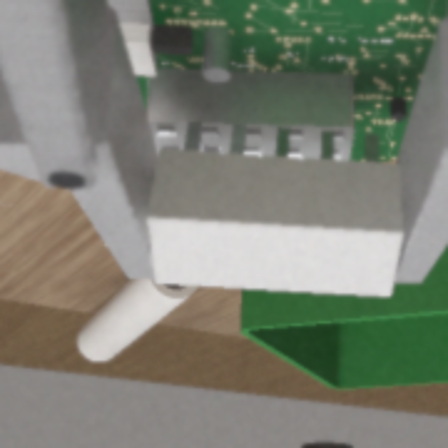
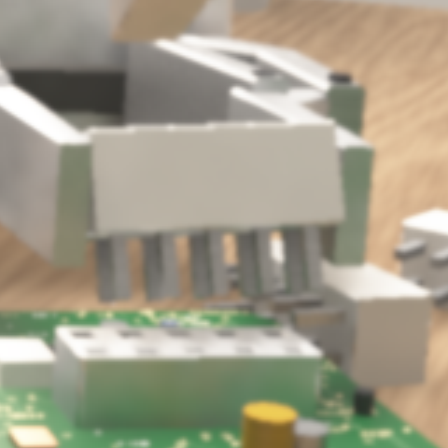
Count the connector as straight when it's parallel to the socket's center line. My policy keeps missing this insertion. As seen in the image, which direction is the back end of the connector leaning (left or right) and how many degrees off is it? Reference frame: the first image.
Left, 3 degrees
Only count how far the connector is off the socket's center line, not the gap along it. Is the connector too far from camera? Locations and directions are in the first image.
No
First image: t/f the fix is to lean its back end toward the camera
false
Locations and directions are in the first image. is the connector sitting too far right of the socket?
yes
